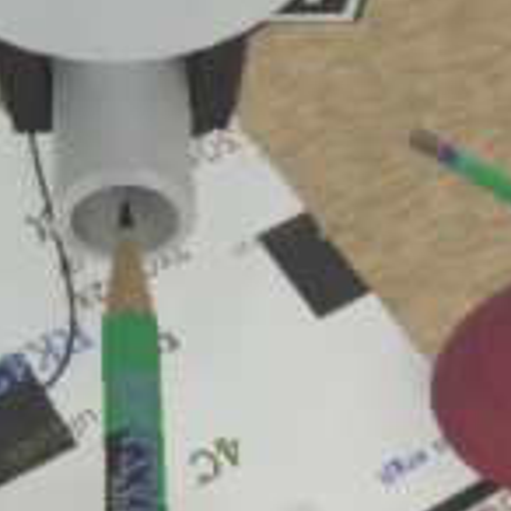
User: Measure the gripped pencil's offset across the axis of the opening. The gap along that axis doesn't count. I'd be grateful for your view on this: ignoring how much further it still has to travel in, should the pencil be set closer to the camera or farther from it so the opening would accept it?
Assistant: farther
